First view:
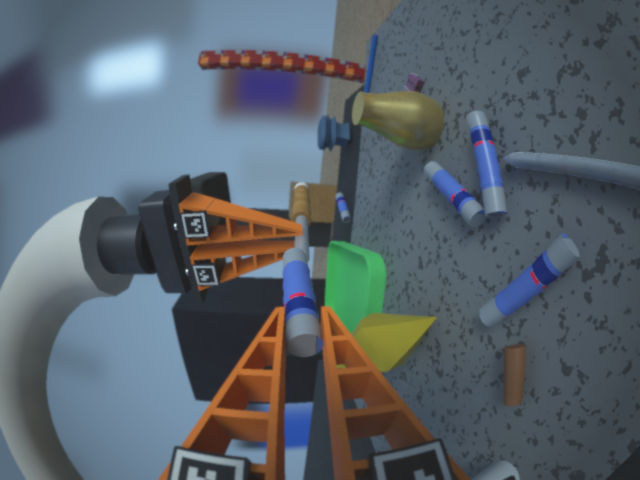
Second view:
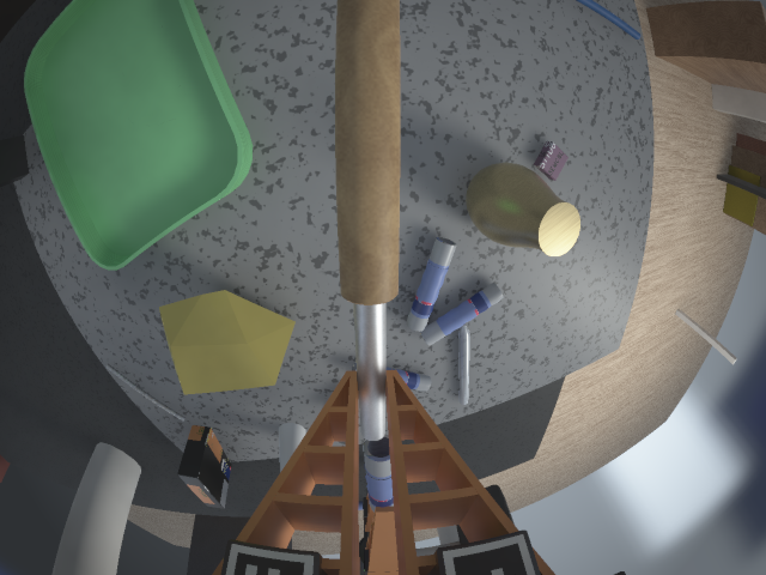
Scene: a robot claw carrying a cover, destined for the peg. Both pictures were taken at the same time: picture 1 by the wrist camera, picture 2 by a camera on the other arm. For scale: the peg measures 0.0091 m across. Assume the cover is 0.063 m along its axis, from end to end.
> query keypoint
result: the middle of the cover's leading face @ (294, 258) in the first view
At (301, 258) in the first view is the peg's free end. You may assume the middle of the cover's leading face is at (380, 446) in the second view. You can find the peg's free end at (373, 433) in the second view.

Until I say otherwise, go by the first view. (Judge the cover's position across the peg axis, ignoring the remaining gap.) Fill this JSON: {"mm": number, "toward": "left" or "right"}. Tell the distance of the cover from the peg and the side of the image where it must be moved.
{"mm": 4, "toward": "right"}

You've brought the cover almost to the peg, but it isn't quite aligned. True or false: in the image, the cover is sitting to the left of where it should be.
True

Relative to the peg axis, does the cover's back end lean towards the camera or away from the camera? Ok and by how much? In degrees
towards, 1°

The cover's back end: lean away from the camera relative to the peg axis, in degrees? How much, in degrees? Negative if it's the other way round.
-1

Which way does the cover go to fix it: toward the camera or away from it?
Away from the camera, 2 mm.

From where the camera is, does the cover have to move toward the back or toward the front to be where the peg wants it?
back

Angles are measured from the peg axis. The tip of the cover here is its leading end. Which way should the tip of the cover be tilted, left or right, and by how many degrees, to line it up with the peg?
Right, 4 degrees
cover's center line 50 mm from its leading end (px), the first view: (302, 320)
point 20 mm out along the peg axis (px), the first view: (302, 278)
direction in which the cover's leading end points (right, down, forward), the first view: [-0.14, -0.43, 0.89]
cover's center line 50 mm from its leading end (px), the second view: (382, 496)
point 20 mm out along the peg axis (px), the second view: (374, 461)
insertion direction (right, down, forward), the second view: [0.00, -0.92, -0.39]
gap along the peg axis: 4 mm
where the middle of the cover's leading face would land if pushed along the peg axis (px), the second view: (380, 441)
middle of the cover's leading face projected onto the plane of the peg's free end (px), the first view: (294, 254)

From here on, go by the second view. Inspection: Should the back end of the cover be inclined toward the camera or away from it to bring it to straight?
The back end should be inclined 4° toward the camera.

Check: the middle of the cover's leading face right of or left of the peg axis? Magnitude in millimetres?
right, 3 mm

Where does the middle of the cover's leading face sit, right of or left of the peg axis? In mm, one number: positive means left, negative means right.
-3
